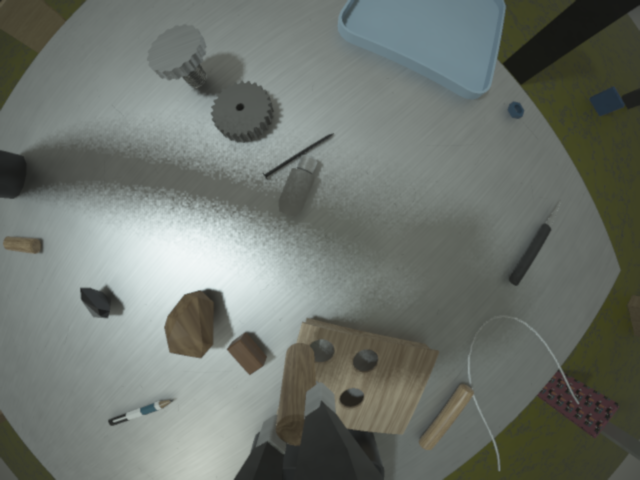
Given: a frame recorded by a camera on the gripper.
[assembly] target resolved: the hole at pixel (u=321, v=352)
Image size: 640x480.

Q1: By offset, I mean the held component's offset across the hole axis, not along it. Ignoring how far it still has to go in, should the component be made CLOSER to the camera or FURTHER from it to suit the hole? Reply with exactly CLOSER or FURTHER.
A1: FURTHER
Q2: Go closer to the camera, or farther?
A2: Farther.
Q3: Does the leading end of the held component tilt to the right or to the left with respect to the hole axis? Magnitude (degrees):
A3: 1.5° left
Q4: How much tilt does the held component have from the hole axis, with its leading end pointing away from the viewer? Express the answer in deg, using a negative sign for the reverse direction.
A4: -1.6
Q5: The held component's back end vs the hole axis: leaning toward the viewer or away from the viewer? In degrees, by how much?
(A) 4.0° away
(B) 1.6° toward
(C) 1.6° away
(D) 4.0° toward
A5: C
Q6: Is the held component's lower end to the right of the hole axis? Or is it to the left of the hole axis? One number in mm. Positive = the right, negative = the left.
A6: -15.0
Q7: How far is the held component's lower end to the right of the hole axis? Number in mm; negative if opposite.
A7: -15.0
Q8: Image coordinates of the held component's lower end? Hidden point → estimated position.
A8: (299, 354)
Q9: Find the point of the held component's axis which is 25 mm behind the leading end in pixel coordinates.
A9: (299, 372)
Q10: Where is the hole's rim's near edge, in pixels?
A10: (321, 339)
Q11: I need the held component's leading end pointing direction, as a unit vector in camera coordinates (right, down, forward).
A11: [-0.05, -0.06, 1.00]
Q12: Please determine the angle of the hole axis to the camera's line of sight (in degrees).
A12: 23.8
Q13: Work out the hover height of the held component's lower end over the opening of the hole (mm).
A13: 37.5
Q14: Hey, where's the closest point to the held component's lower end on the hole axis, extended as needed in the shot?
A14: (323, 374)
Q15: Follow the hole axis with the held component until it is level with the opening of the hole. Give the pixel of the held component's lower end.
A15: (301, 334)
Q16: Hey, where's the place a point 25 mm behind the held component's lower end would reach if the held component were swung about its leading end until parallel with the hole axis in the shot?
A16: (298, 371)
